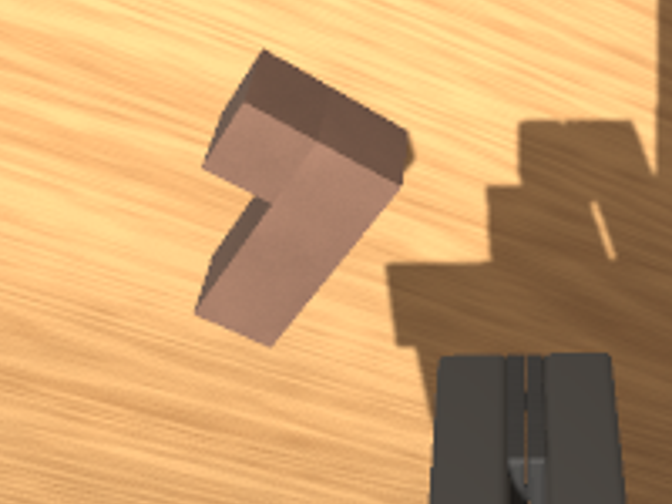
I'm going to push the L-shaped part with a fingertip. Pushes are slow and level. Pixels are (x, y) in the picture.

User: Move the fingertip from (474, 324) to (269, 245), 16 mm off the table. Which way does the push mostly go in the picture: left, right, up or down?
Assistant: left

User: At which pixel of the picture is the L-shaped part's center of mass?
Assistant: (292, 204)

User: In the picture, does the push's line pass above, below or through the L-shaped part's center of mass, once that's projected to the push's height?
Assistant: Below it

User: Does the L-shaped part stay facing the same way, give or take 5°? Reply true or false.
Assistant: false
